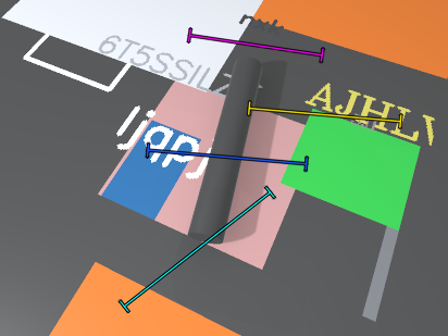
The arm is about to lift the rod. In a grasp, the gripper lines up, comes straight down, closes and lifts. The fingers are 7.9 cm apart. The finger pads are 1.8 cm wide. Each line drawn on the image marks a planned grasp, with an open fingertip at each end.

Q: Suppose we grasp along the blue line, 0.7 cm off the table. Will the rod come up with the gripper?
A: Yes.
